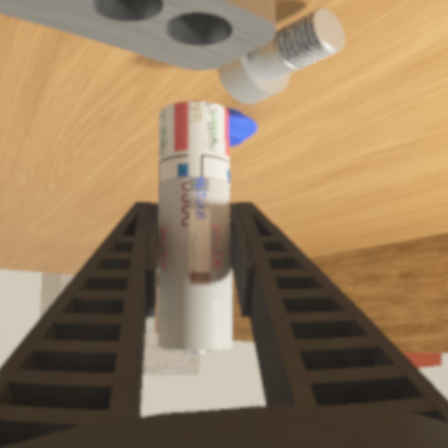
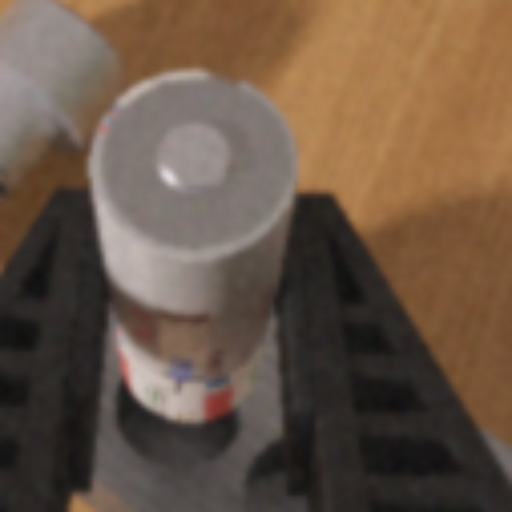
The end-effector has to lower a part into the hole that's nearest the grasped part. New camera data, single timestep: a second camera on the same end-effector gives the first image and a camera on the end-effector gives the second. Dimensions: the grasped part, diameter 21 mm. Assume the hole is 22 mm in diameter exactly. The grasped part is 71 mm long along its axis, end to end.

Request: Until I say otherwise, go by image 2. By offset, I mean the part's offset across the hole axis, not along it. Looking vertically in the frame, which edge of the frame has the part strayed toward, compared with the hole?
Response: The top edge

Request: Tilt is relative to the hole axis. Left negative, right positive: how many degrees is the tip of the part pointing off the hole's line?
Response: 2°

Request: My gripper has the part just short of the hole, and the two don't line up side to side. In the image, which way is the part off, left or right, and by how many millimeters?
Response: Right, 1.2 mm
